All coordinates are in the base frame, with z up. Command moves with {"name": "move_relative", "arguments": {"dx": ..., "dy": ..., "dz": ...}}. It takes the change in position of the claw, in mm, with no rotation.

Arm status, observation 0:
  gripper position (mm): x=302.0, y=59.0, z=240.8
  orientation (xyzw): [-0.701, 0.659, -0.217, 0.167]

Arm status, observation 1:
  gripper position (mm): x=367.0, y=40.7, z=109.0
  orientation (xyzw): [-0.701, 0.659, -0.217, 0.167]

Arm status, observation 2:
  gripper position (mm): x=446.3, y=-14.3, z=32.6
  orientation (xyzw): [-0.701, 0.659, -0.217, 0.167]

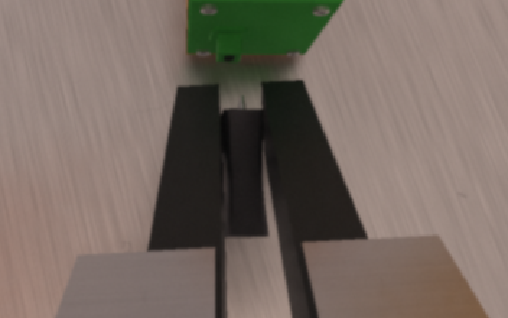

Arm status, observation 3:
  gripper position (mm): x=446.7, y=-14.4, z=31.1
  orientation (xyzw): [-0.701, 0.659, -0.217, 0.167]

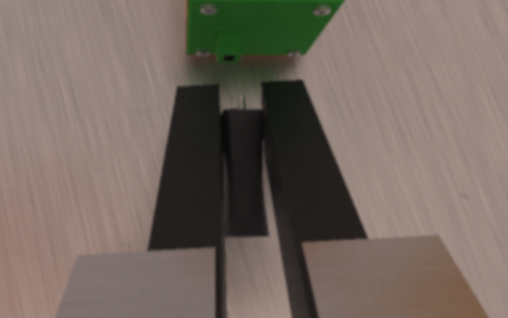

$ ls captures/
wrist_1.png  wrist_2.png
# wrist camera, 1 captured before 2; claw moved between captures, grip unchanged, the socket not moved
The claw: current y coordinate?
-14.4
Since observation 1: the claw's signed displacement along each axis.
x=79.7, y=-55.1, z=-77.9
